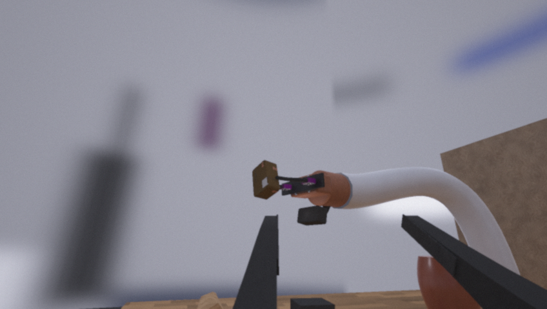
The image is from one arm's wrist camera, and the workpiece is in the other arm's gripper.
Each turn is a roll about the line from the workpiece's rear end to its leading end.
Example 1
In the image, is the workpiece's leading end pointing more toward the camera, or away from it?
toward
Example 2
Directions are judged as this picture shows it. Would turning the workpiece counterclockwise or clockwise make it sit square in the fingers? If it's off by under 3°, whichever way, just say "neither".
clockwise
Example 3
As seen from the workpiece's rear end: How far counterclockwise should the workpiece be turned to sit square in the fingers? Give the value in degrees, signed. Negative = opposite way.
18
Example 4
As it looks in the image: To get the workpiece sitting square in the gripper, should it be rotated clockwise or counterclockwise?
clockwise
